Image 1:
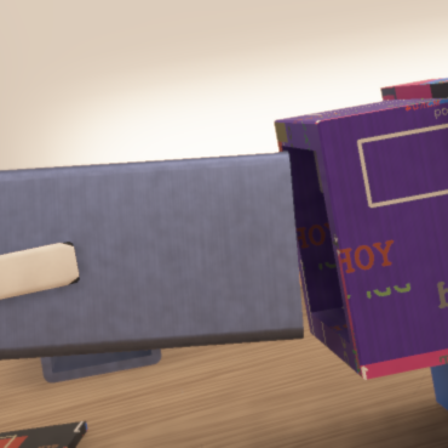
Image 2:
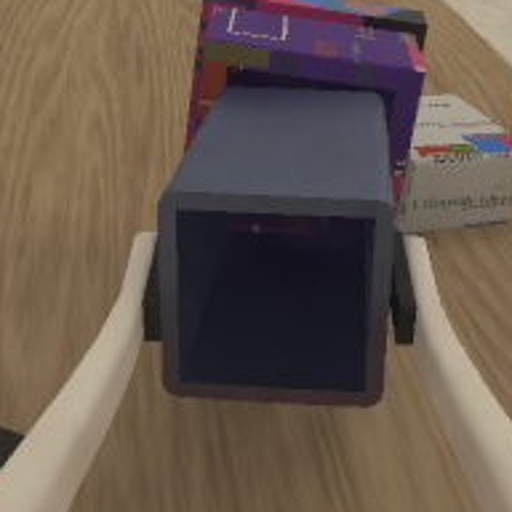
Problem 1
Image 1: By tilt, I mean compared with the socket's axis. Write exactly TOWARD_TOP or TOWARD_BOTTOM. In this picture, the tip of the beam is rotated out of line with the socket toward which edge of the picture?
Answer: TOWARD_BOTTOM

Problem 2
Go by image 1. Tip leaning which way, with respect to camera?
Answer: Toward the camera.
